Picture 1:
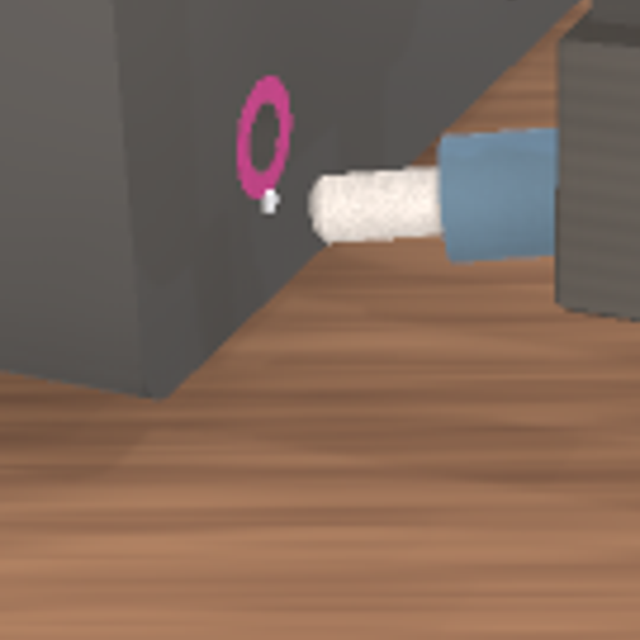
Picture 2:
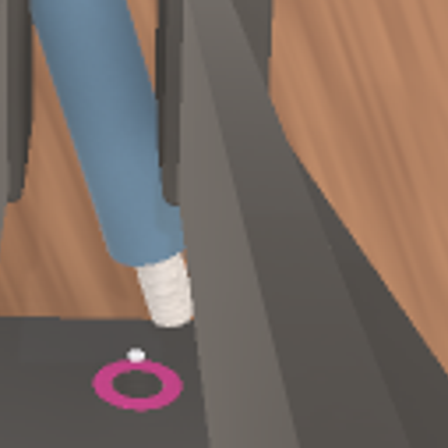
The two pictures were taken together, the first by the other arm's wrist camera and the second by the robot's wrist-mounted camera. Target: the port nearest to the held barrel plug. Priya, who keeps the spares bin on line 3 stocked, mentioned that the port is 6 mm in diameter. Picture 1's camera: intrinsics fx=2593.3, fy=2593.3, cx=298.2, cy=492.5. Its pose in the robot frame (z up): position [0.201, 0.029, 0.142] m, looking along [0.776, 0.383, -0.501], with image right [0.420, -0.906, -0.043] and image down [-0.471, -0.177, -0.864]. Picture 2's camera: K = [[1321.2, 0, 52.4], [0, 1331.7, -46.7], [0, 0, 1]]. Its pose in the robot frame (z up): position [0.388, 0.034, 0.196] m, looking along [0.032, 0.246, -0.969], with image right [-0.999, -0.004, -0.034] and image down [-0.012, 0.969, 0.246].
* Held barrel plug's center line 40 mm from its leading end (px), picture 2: (81, 14)
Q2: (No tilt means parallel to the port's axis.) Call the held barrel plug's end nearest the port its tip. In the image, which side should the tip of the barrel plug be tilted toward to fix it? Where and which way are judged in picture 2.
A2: Left
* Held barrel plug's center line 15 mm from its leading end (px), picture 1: (496, 196)
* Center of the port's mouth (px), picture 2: (137, 384)
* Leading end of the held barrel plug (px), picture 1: (315, 210)
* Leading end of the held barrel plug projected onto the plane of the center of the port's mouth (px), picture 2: (174, 367)
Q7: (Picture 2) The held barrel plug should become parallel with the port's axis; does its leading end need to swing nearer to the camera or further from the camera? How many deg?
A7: Nearer, 7°
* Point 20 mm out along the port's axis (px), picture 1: (486, 168)
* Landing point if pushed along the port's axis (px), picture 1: (243, 199)
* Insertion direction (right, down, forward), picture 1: [-0.91, -0.18, 0.38]
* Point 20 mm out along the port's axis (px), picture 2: (141, 225)
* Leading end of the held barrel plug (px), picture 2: (175, 316)
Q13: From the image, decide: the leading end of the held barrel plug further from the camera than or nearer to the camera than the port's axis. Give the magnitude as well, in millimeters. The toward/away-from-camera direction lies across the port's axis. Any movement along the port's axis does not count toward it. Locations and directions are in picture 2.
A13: Further, 4.0 mm
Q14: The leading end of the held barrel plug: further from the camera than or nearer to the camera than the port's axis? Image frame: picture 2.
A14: Further
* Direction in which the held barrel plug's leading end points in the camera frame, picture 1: [-0.98, 0.06, 0.19]
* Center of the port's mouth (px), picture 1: (264, 137)
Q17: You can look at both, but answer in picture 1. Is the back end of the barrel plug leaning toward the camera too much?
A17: No
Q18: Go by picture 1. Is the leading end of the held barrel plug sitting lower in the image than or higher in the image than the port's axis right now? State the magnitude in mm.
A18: Lower, 5.3 mm
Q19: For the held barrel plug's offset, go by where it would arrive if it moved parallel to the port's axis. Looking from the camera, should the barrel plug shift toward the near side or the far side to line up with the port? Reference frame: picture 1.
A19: Far side
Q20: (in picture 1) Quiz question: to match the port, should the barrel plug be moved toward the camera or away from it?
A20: Away from it
